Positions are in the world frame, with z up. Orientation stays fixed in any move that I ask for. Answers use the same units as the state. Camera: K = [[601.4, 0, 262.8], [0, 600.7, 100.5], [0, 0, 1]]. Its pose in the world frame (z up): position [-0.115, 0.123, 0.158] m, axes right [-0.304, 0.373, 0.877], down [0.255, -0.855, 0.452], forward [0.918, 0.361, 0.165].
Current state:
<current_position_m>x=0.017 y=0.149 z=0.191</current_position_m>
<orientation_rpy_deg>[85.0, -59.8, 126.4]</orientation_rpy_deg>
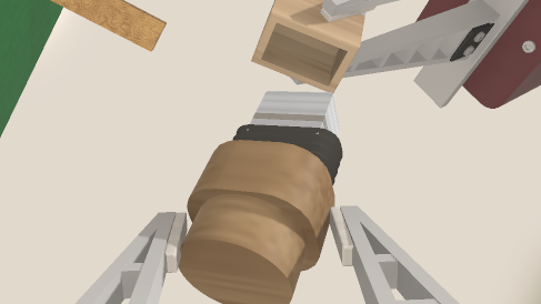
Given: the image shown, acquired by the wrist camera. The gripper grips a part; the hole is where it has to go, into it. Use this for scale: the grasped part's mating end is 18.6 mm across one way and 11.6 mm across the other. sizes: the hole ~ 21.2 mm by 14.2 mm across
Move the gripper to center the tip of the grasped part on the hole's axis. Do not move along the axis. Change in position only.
x=-0.003 y=0.002 z=-0.005
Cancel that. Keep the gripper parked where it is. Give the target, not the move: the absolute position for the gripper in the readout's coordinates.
x=0.017 y=0.149 z=0.191
